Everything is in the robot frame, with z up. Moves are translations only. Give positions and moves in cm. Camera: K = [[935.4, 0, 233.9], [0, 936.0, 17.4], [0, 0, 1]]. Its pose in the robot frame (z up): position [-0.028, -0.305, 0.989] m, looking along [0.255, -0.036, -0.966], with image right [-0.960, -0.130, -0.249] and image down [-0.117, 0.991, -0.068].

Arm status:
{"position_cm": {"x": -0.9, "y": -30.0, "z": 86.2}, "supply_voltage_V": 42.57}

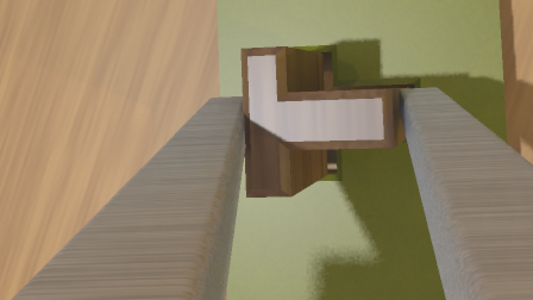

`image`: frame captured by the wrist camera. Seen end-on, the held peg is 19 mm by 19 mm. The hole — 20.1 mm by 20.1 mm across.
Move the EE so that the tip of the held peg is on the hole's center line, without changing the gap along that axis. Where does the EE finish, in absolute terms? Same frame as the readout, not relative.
{"x": -0.9, "y": -30.0, "z": 86.2}
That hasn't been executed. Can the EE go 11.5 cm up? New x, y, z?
{"x": -0.9, "y": -30.0, "z": 97.7}
